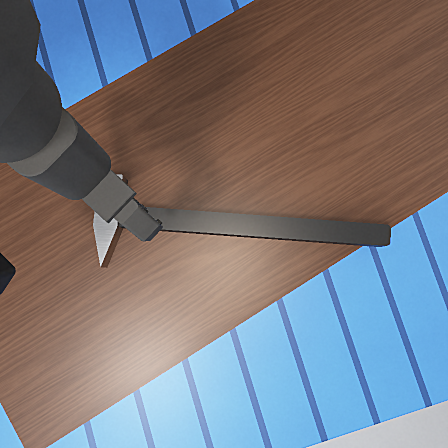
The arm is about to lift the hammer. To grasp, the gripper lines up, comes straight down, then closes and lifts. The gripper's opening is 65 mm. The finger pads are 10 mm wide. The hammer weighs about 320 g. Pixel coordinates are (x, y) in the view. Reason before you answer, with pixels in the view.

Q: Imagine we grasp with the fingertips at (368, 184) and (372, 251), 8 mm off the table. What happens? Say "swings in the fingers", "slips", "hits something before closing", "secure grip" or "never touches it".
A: Way in: clear.
The fingers overlap it by 9 mm from their tips.
Width at the pads: 19 mm
Once gripped, the pads press on it head-on.
Weight: about 320 g
Center of mass: (133, 214), 229 mm horizontally from the middle of where it's gripped
That's more twist than the pads can resist.
Answer: swings in the fingers
